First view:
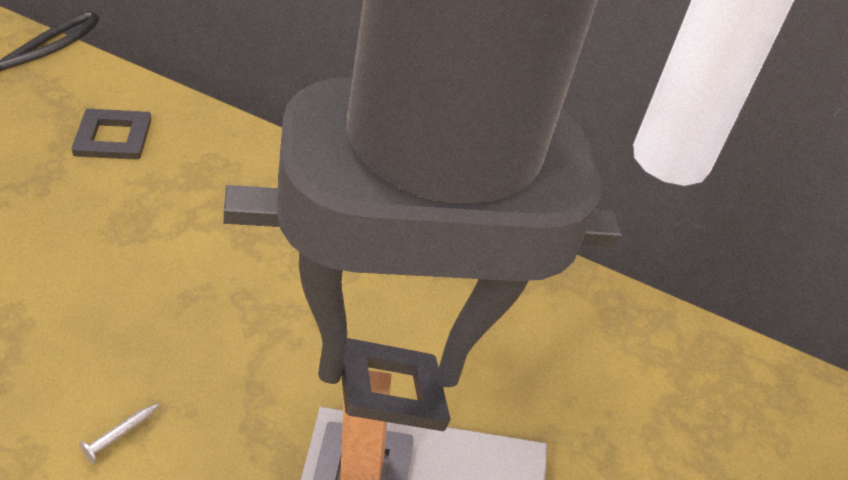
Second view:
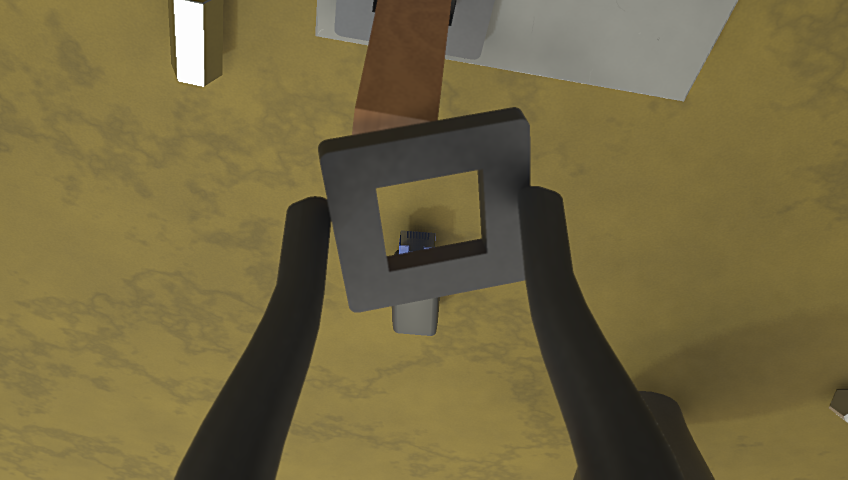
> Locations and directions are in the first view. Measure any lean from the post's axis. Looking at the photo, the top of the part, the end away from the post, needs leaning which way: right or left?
left
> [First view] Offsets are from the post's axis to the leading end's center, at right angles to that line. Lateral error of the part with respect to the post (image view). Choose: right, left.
Right
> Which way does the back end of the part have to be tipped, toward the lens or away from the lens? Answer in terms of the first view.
Toward the lens
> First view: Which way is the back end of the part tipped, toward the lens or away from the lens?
Away from the lens
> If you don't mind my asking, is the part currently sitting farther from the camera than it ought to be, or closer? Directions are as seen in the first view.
closer
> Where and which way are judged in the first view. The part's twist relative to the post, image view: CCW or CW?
CCW
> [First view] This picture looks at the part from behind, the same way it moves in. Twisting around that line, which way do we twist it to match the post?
Clockwise.
